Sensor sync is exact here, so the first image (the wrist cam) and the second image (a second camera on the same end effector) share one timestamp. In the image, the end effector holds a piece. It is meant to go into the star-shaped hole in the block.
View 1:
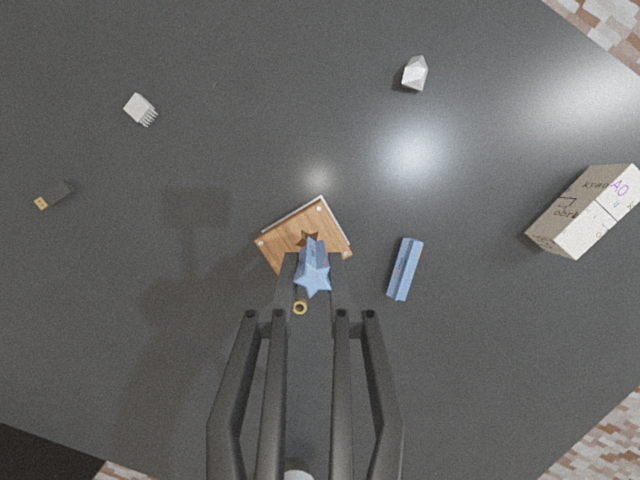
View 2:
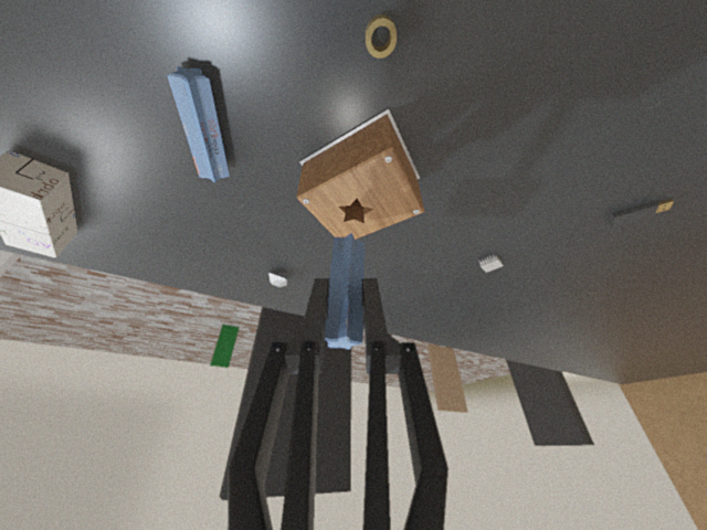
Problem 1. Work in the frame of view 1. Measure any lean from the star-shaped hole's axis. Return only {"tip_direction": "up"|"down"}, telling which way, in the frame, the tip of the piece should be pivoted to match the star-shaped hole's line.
{"tip_direction": "up"}

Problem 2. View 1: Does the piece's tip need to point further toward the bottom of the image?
No

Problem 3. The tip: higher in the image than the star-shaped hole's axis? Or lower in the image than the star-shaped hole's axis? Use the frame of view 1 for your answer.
higher

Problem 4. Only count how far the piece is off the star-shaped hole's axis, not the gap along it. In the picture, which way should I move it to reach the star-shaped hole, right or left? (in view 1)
left

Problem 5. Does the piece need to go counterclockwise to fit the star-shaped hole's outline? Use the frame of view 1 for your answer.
Yes

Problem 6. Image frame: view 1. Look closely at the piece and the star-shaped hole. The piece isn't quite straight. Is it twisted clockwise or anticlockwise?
clockwise

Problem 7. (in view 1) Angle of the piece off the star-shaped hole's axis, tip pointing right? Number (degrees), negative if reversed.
-2

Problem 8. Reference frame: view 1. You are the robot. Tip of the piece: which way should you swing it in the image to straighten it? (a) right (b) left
a
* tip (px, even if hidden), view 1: [313, 247]
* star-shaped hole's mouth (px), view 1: [308, 242]
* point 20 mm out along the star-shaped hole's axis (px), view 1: [307, 247]
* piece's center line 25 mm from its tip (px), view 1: [313, 255]
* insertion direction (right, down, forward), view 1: [0.00, -0.25, 0.97]
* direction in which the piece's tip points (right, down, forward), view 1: [-0.03, -0.21, 0.98]
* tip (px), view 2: [348, 241]
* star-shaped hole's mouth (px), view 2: [355, 212]
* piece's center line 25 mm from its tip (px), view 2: [346, 269]
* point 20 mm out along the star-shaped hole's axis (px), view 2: [355, 230]
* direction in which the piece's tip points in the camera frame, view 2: [0.03, -0.83, 0.55]
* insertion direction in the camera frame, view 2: [0.00, -0.81, 0.58]
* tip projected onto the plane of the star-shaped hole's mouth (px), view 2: [348, 214]
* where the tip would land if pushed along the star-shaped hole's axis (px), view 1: [314, 239]

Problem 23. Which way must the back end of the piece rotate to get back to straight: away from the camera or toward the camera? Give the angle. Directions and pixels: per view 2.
Toward the camera, 2°

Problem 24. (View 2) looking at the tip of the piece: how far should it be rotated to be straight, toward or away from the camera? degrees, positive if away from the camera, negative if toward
+2°

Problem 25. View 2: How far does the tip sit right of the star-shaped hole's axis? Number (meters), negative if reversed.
-0.0053

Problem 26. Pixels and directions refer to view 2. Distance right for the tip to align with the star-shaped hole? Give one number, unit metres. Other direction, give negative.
+0.0053
